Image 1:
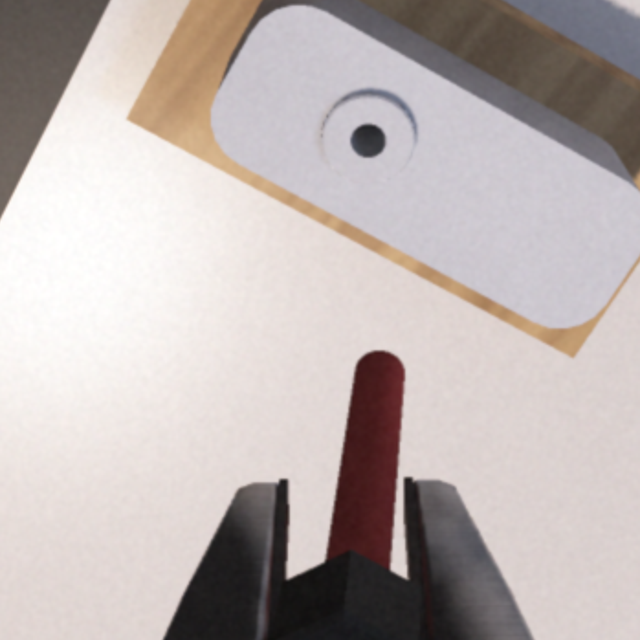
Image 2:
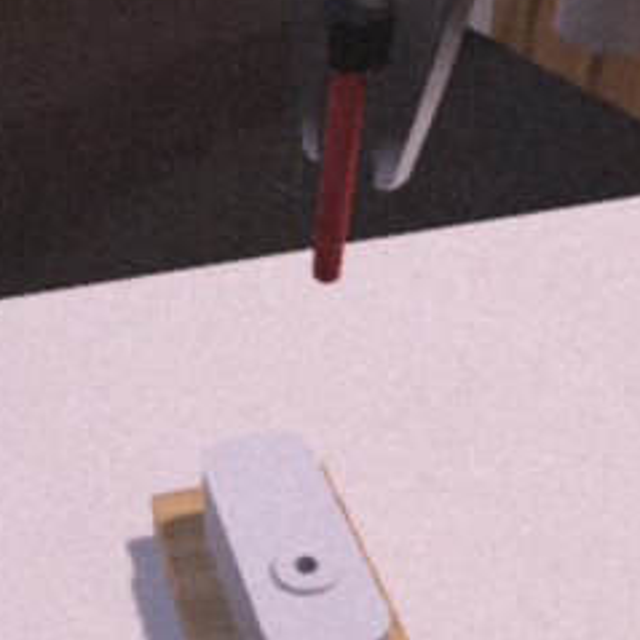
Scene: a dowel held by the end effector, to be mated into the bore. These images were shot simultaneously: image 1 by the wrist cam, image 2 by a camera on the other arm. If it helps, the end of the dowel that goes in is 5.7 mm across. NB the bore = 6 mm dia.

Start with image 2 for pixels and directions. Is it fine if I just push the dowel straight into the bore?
Not yet. Swing the dowel's back end 3° left and 3° farther from the camera, pivoting on its tip. Shift the dowel 0.0014 m left and 0.0019 m closer to the camera. Then push it straight in.
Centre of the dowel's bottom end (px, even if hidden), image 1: (380, 369)
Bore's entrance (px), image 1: (368, 140)
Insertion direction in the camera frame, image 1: [-0.02, -0.30, 0.95]
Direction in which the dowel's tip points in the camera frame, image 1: [0.06, -0.30, 0.95]
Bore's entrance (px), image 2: (305, 564)
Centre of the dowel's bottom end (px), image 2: (325, 277)
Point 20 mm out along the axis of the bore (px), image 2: (308, 505)
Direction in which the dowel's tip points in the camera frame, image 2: [-0.07, 0.67, 0.74]
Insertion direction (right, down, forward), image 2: [-0.01, 0.71, 0.70]
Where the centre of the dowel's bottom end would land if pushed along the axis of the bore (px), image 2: (311, 559)
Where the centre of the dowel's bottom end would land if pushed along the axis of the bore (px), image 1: (369, 154)
